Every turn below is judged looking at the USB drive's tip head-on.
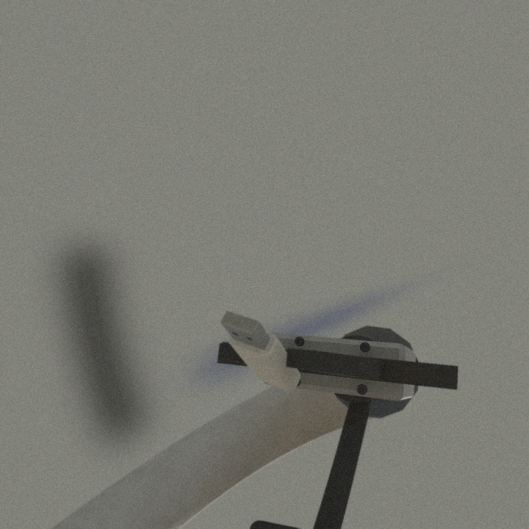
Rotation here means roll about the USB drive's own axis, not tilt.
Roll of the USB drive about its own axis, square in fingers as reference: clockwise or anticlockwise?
Clockwise
